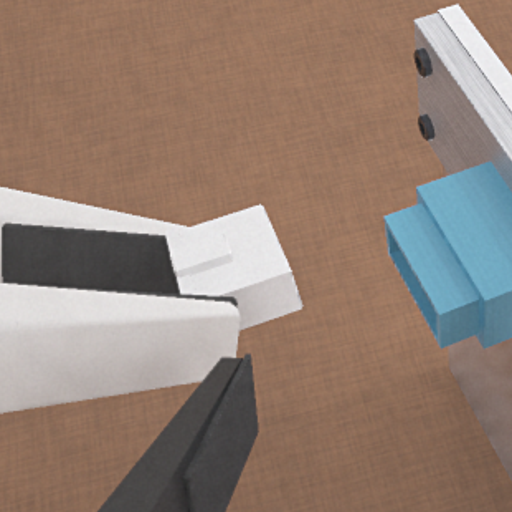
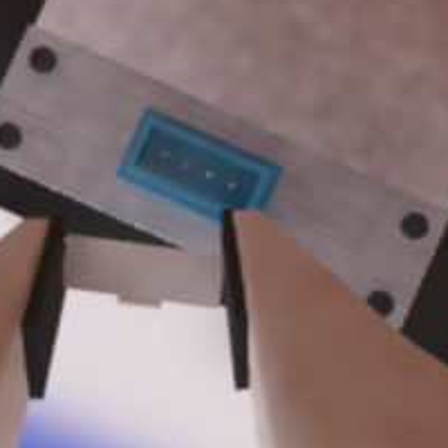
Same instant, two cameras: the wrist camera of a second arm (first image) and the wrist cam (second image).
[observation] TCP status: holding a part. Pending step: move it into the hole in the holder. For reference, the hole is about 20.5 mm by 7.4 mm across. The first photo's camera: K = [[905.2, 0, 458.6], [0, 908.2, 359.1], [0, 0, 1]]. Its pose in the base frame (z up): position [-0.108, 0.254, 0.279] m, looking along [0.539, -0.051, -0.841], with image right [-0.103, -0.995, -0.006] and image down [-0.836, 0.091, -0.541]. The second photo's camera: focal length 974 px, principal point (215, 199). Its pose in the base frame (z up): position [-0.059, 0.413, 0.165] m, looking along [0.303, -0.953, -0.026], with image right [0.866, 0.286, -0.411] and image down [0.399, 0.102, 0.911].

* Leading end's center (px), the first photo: (282, 254)
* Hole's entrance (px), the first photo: (412, 282)
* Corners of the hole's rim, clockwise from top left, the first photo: (387, 226), (436, 313), (437, 339), (390, 253)
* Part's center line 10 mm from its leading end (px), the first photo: (217, 276)
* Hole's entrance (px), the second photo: (198, 169)
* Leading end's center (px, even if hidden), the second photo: (147, 268)
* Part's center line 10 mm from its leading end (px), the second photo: (144, 270)
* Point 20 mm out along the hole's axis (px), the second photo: (193, 160)
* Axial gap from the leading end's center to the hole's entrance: 20.0 mm
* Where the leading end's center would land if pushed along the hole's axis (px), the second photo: (157, 264)
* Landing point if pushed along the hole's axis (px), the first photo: (405, 210)
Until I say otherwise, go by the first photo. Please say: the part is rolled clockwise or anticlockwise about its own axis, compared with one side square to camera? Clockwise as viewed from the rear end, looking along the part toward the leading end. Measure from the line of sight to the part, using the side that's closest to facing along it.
Clockwise
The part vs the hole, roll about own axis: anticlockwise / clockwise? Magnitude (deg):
17° anticlockwise
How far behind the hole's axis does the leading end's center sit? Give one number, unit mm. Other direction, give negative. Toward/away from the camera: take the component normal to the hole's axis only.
-13.6
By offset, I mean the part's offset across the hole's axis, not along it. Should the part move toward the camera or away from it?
away
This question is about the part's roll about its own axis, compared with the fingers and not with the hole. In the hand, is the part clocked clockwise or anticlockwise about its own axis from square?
Clockwise
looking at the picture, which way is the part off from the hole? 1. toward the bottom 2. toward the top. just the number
2
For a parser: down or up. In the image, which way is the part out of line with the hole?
up
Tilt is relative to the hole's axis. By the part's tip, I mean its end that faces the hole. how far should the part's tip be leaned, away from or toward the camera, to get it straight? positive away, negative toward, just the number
+3°
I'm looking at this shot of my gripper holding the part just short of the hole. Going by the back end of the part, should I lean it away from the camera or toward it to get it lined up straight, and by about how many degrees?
Toward the camera, 3°
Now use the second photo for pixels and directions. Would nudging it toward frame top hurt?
No
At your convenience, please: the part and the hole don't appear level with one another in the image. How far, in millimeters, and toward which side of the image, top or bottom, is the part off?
Toward the bottom, 16.1 mm
